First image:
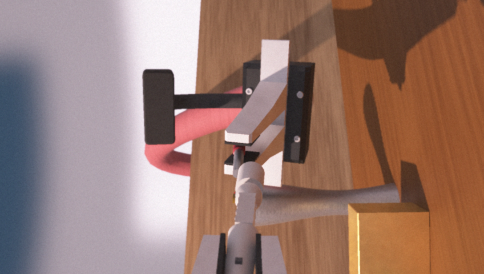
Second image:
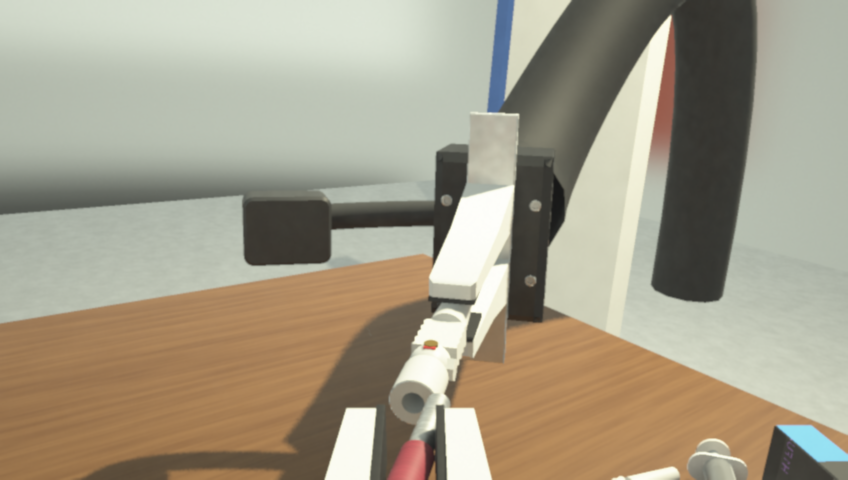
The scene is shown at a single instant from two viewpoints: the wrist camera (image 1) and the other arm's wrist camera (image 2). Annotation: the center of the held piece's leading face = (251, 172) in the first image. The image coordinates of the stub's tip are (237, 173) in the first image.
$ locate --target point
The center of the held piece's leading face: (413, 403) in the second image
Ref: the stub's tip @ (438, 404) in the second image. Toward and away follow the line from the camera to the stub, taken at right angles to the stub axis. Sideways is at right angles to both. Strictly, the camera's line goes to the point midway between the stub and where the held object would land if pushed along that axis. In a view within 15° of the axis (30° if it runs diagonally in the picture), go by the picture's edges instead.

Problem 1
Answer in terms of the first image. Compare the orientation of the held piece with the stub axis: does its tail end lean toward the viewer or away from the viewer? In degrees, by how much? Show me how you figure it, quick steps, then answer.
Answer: If it were straight, the held piece would be seen about 32° from end-on
It's seen about 33° from end-on
Its tail end leans 33 - 32 = 1° away from the viewer, so its leading end points toward the viewer
So: Away, 1°
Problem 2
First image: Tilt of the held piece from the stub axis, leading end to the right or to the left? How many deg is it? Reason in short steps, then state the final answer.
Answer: Leading end at (251, 172)
50 mm back along its center line: (241, 252)
If it were straight, that would be at (251, 251)
The difference has a component of 10.4 px to the left
At about 2.98 px/mm, that's 10.4 / 2.98 = 3.5 mm
Its tail end leans asin(3.5 / 50) = 4° that way, so its leading end points to the right
So: Right, 4°
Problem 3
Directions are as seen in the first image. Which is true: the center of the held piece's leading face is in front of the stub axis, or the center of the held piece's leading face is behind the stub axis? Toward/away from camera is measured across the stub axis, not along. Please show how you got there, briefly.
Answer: The first image: leading end at (251, 172), stub at (237, 173)
The second image: leading end at (413, 403), stub at (438, 404)
Let g be the gap along the axis, d the offset away from the first image's camera, and s the offset to the right in the first image
s ≈ 6.4 mm
In the first image it looks -0.9 mm out along the axis: 0.53 g + 0.85 d - 0.03 s = -0.9
In the second image it looks -5.6 mm across the axis (right is positive): 0.94 d + 0.33 s = -5.6
Solving: g = 11.8 mm, d = -8.2 mm
So: In front
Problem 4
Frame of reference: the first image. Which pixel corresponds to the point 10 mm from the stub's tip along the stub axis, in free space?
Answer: (237, 185)
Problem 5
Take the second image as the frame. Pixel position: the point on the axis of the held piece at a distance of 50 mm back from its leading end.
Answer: (451, 318)
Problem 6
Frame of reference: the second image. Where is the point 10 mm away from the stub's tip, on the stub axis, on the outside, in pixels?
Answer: (446, 384)
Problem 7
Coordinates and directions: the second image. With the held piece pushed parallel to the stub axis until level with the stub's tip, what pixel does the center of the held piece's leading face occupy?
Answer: (401, 427)
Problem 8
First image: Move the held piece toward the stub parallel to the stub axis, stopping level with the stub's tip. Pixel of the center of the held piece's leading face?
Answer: (251, 159)
